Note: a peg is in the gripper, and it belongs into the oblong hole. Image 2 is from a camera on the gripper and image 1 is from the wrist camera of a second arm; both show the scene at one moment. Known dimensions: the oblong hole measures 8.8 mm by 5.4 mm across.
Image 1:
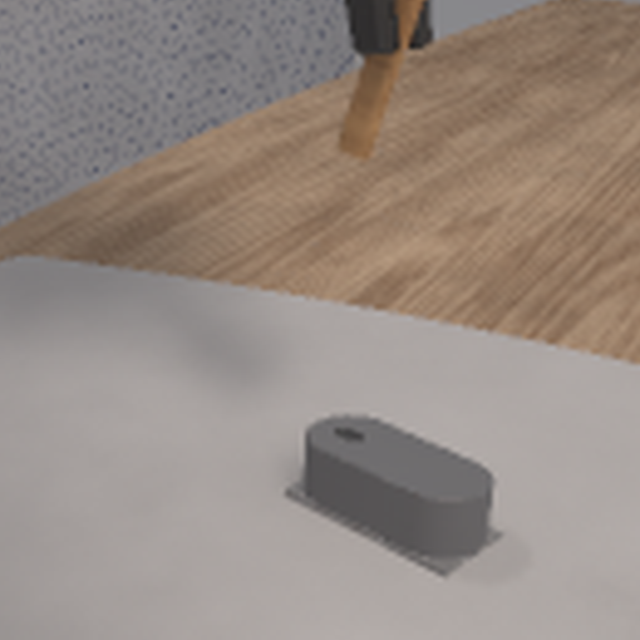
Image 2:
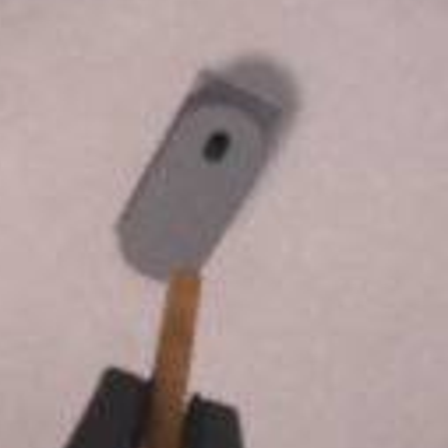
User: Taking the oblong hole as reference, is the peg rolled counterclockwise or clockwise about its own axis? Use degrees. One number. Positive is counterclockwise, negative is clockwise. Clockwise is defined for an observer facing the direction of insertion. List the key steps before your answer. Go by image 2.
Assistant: Across its tip, its midline runs from (170, 279) to (198, 287)
Matched to the oblong hole, that would run from (171, 278) to (197, 289)
So it's rolled about 7° counterclockwise
=> 7
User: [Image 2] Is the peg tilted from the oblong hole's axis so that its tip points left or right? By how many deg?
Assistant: Right, 1 degree
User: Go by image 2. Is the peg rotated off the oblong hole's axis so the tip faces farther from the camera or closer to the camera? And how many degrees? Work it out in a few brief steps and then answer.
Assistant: If it were straight, the peg would be seen about 29° from end-on
It's seen about 46° from end-on
Its rear end leans 46 - 29 = 17° farther from the camera, so its tip points closer to the camera
=> Closer, 17 degrees
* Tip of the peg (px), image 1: (352, 152)
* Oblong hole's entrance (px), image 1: (349, 434)
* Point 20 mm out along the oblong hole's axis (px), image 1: (352, 361)
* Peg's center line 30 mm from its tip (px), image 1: (393, 31)
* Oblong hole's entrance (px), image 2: (216, 147)
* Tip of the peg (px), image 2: (184, 283)
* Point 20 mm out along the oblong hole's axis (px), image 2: (212, 177)
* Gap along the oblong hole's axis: 72.8 mm
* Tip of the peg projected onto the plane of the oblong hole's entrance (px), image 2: (205, 141)
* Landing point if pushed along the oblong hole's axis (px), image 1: (341, 438)
